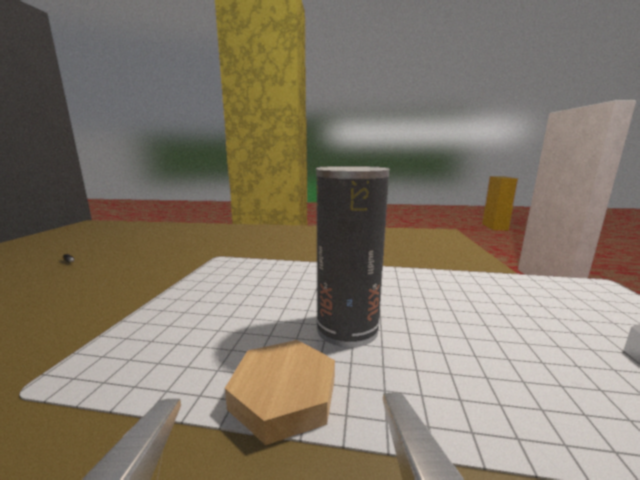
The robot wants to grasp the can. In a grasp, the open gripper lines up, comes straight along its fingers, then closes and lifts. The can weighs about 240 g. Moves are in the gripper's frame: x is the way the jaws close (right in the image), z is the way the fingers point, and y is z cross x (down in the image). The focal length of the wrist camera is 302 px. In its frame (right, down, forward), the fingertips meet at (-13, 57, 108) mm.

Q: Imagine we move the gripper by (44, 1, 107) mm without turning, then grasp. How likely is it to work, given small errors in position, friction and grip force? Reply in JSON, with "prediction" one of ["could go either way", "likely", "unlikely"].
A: {"prediction": "unlikely"}

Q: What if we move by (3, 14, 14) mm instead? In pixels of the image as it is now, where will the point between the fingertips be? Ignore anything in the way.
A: (294, 401)
